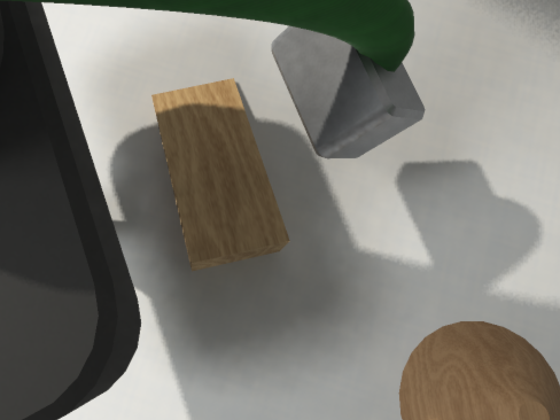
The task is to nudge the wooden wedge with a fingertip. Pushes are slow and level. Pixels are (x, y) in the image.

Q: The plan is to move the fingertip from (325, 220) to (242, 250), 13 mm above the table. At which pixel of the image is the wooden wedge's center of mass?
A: (219, 188)

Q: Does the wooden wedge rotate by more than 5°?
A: Yes.
